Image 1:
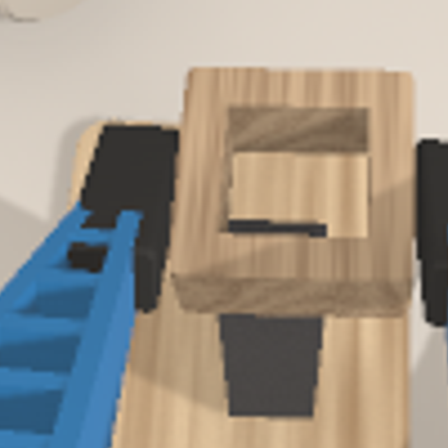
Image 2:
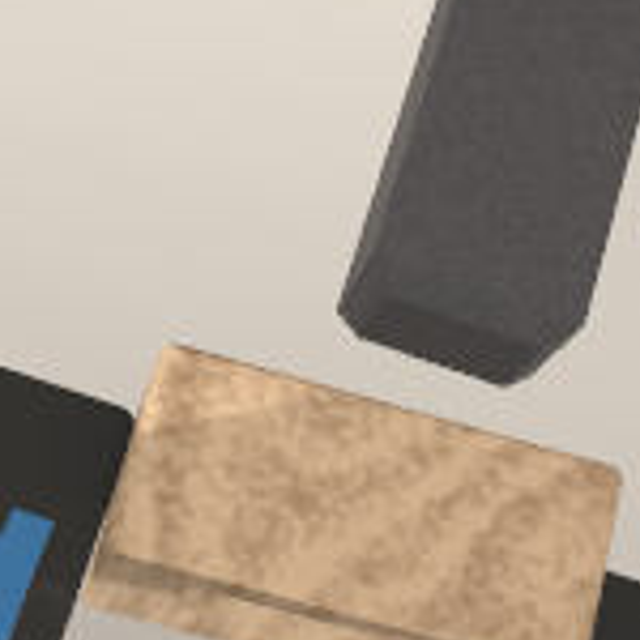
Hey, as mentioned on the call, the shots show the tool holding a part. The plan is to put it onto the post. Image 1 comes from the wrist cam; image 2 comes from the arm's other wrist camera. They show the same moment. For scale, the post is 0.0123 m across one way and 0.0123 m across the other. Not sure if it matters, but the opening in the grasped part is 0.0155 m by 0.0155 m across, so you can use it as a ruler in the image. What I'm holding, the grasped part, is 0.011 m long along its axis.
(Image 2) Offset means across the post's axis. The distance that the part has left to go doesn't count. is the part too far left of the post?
yes

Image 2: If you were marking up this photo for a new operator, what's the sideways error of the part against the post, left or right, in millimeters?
Left, 3.1 mm

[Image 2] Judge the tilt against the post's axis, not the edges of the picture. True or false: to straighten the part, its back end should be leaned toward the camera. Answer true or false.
true

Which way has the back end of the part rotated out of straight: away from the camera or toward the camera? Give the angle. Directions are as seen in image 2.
Away from the camera, 2.3°

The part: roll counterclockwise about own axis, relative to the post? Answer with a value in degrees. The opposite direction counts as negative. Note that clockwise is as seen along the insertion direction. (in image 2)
0.0

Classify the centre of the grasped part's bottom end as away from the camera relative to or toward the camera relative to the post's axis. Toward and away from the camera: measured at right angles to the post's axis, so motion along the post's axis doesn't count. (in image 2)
away

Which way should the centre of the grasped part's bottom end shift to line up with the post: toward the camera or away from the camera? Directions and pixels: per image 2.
toward

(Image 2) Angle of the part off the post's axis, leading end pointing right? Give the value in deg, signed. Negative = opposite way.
-2.9

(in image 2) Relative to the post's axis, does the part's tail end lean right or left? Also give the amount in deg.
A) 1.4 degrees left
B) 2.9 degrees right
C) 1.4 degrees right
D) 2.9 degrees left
B
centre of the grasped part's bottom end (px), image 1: (298, 213)
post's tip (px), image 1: (273, 263)
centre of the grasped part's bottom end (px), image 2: (360, 447)
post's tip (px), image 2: (447, 343)
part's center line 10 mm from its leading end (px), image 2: (315, 622)
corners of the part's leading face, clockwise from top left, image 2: (164, 338), (630, 469), (518, 535), (130, 428)
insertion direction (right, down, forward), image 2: [0.27, -0.86, 0.43]
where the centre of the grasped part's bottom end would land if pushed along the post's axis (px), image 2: (391, 345)
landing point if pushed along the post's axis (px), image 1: (297, 234)
